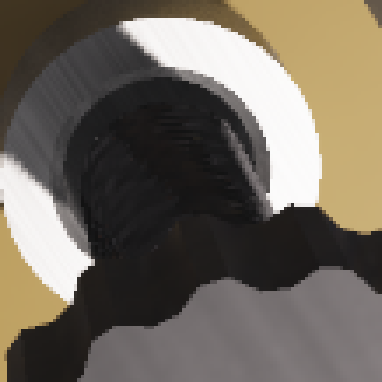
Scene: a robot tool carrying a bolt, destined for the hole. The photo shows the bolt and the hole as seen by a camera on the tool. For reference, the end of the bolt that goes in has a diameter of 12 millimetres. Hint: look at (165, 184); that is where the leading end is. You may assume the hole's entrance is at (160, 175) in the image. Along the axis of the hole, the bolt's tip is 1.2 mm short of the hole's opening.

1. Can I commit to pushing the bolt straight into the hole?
Yes. It's lined up and straight, so slide it straight in.
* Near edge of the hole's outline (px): (130, 86)
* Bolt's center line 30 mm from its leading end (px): (210, 322)
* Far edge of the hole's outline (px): (189, 262)
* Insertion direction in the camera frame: [0.00, -0.33, 0.94]
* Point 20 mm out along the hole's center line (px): (188, 259)
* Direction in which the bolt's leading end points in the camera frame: [0.00, -0.33, 0.94]
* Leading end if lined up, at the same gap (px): (161, 180)
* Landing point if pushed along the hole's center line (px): (163, 179)
